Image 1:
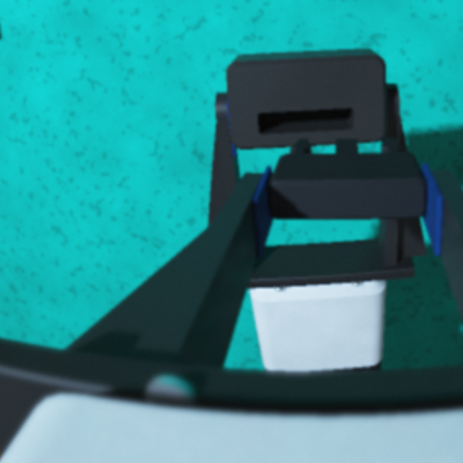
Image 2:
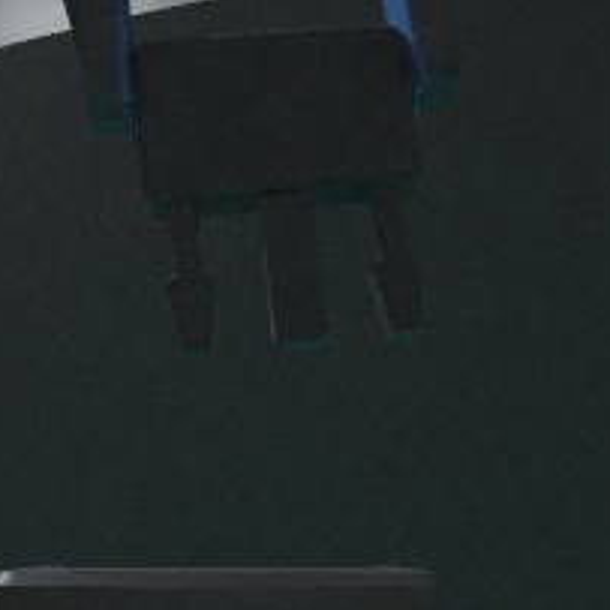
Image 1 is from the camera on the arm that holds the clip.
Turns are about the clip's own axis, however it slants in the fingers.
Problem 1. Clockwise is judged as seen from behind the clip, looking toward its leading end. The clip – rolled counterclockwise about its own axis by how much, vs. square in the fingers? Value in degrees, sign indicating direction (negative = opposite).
0
